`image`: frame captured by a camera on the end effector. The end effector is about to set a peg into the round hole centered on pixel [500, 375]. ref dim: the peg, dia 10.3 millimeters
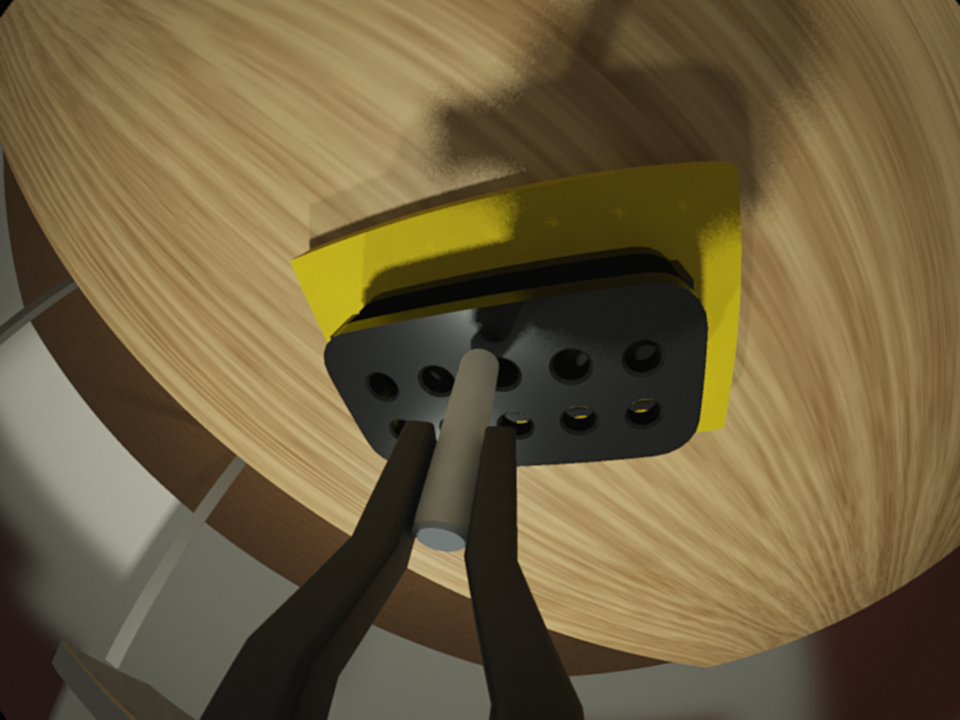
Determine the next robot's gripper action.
Tilt the peg's back end 4° left, pivoting on its tip. Move the peg 6.6 mm right and 6.0 mm farther from the camera. Then guide it straight in.
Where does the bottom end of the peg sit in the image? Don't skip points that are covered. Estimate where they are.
[480, 363]
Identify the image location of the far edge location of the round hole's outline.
[496, 388]
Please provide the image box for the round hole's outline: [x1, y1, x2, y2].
[482, 359, 518, 389]
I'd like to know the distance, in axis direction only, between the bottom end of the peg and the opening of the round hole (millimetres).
5.5
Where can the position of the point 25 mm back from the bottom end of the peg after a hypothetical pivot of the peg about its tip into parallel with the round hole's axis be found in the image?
[457, 425]
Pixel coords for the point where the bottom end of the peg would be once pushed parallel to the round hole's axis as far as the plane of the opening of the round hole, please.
[484, 352]
